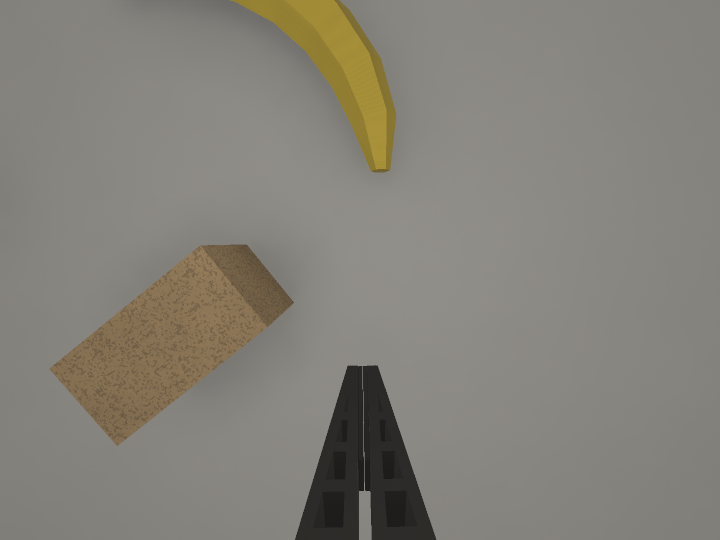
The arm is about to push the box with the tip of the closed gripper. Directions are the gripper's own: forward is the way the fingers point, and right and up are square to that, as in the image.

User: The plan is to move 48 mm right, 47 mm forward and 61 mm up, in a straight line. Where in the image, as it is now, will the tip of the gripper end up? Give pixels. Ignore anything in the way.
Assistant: (461, 205)

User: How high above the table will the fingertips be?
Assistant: 11 mm

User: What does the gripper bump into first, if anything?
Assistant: Nothing
